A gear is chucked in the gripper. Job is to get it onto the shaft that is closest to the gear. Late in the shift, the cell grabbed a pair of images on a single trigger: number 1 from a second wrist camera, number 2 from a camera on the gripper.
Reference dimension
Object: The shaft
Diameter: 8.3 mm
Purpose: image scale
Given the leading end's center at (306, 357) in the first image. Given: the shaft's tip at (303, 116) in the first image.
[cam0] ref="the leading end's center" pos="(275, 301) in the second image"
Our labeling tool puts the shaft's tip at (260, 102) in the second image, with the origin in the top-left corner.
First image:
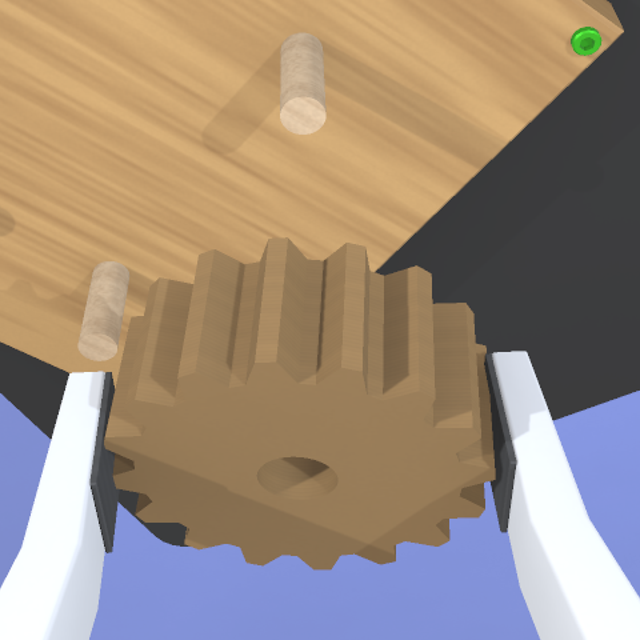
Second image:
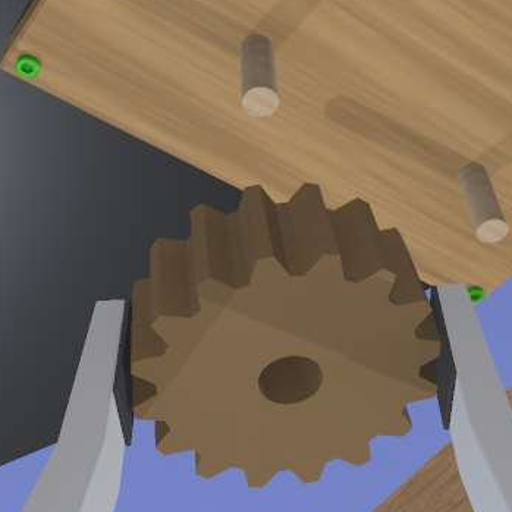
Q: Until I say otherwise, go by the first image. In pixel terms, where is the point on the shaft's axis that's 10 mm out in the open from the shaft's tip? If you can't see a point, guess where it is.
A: (303, 149)
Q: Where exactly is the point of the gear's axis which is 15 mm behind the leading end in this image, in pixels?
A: (299, 455)
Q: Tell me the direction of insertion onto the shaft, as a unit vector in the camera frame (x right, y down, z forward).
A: [-0.02, -0.59, 0.80]
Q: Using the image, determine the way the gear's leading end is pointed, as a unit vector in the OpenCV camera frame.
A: [0.06, -0.69, 0.72]
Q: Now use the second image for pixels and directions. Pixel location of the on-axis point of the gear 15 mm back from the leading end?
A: (287, 364)
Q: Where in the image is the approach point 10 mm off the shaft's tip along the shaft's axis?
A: (262, 129)
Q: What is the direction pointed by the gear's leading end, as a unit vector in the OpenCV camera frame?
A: [-0.14, -0.49, 0.86]
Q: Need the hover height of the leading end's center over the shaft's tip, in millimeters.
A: 58.4 mm
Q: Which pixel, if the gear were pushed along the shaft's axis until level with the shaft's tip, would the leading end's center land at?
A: (261, 103)
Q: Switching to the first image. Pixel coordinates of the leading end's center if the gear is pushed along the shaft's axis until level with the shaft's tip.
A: (301, 114)
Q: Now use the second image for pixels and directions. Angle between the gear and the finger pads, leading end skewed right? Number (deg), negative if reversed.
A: -5.8
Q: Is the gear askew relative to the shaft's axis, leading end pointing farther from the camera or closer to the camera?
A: Farther
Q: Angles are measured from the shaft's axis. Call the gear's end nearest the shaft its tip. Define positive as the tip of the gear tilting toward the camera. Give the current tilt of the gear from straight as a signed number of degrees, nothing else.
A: -6.9
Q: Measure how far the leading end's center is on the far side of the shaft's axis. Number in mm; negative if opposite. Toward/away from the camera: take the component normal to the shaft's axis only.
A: 0.3
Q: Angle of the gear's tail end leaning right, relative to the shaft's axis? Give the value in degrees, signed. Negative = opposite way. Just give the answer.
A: 4.5
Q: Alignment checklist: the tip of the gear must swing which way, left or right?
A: right
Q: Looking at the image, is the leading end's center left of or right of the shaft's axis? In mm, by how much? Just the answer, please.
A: Right, 0.2 mm
